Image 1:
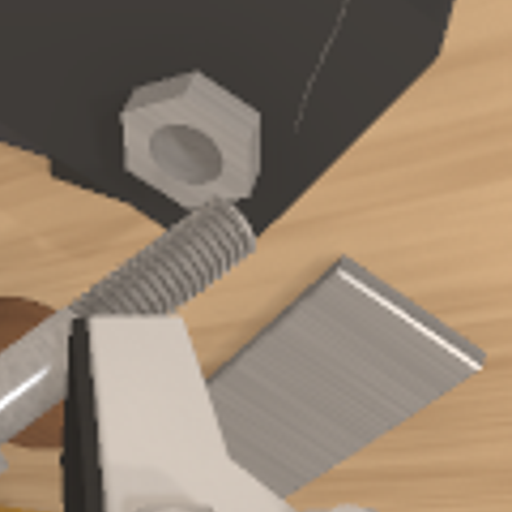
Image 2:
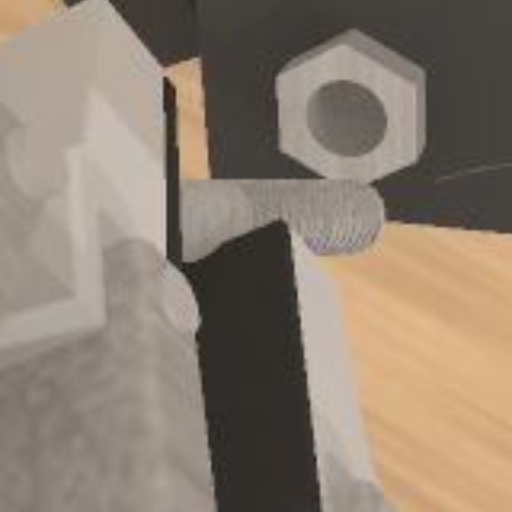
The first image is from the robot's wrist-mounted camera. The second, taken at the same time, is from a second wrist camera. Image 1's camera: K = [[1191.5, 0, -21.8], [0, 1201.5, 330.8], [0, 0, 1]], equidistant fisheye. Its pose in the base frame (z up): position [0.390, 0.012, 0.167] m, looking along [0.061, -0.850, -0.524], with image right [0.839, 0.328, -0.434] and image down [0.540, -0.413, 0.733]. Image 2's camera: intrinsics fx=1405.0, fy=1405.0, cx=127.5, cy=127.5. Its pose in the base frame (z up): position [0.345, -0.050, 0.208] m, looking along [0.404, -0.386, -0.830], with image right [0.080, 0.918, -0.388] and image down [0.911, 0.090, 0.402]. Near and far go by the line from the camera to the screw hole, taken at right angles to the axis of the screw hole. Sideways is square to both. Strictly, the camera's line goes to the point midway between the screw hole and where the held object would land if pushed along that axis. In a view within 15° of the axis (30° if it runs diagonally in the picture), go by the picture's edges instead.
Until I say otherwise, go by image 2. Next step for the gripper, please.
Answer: Swing the held screw's tail end 31 degrees to the right and 9 degrees further from the camera, pivoting on its tip. Shift the held screw 6.4 mm to the left and 5.4 mm nearer to the camera. Then guide it straight in.
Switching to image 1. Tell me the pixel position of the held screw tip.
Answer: (234, 223)
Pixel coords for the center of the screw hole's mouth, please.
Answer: (185, 155)
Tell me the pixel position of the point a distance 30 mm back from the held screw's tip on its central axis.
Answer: (18, 385)
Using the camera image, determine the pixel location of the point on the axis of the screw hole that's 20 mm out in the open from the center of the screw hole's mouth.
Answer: (123, 278)
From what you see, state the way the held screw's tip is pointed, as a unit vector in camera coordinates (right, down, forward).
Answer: [0.80, -0.58, 0.13]
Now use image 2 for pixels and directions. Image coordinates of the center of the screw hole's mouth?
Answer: (345, 119)
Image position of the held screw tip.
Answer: (356, 216)
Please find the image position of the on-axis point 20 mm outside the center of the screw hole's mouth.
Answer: (292, 200)
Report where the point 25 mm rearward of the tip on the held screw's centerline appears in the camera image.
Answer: (196, 220)
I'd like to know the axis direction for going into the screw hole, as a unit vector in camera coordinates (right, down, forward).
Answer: [0.39, -0.40, 0.83]
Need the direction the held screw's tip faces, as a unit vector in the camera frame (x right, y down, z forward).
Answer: [0.72, 0.03, 0.70]
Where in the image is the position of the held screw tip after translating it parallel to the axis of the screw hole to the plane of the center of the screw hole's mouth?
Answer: (373, 185)
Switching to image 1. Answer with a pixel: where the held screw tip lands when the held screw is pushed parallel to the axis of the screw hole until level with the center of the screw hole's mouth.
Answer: (253, 179)
